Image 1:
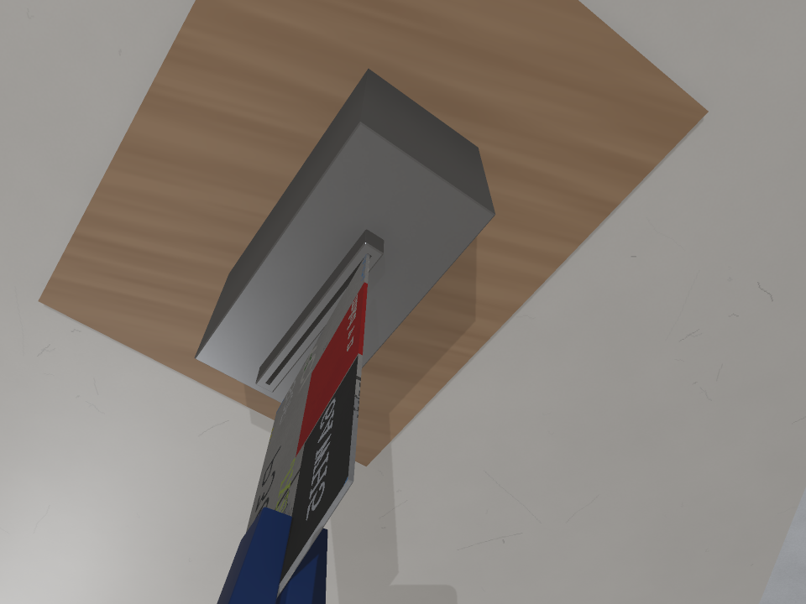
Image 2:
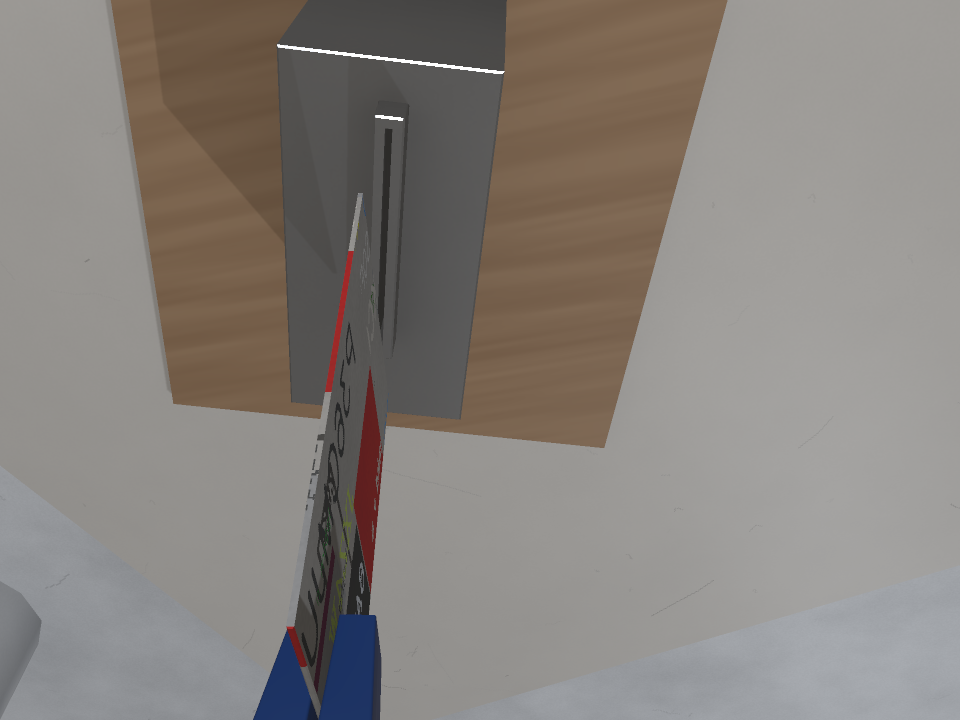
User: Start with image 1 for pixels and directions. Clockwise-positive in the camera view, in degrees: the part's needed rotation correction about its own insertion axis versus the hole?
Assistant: 6.7°
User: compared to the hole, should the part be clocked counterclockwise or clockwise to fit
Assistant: clockwise
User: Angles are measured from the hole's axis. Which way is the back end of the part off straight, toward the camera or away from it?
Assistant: Toward the camera, by 6.8°.
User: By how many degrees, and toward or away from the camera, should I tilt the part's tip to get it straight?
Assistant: 6.8 degrees, toward the camera.
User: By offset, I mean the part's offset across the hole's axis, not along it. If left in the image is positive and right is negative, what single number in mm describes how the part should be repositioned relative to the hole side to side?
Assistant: +2.1 mm
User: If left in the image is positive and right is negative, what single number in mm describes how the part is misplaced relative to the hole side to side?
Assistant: -2.1 mm
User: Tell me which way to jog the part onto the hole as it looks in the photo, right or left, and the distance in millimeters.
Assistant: Left, 2.1 millimeters
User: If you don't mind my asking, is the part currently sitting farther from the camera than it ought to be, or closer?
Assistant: closer
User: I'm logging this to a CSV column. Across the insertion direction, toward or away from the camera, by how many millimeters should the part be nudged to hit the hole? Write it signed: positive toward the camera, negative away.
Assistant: -4.9
